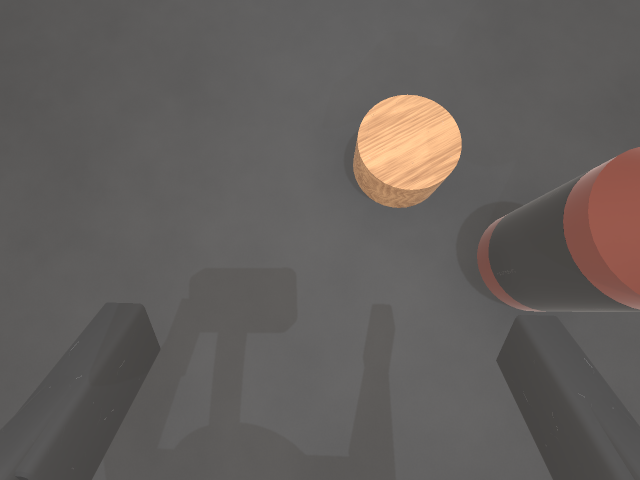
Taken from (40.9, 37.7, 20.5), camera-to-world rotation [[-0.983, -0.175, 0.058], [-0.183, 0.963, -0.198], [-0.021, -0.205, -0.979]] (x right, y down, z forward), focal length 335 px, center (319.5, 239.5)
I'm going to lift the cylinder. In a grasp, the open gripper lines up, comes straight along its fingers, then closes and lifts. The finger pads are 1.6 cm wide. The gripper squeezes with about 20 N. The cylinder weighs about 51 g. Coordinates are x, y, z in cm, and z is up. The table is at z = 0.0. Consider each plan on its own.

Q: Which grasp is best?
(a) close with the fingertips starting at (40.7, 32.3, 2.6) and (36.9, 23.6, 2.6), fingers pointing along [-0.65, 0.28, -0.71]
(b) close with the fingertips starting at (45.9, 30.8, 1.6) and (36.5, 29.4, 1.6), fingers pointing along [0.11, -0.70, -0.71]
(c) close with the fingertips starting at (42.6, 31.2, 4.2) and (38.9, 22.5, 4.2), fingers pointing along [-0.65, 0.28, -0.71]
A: (a)
